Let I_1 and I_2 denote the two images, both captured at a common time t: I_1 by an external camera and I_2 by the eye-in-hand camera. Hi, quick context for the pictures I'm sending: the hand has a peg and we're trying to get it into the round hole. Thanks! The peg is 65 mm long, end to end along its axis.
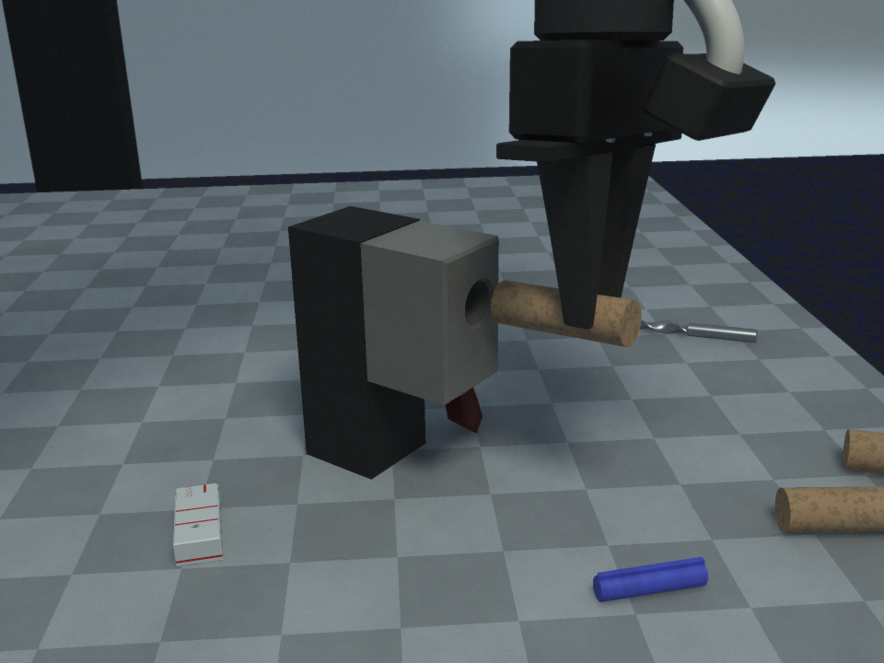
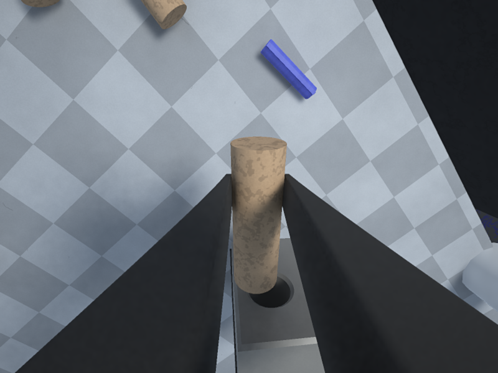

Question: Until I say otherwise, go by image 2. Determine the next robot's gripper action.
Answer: Swing the peg's tail end 3° farther from the camera, pivoting on its leading end. Move the peg 7.0 mm right and 1.6 mm farther from the camera. Then push it straight in.
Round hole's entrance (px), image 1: (479, 303)
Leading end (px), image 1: (503, 301)
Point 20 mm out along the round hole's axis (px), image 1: (516, 312)
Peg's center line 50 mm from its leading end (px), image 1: (599, 318)
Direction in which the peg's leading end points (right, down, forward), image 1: [-0.80, -0.16, 0.58]
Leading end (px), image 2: (255, 275)
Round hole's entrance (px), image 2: (269, 287)
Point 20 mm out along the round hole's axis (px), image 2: (270, 254)
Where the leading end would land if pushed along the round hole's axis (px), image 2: (255, 289)
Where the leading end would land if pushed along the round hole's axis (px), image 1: (488, 298)

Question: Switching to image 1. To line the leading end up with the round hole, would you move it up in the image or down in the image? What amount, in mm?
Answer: Down, 3.3 mm
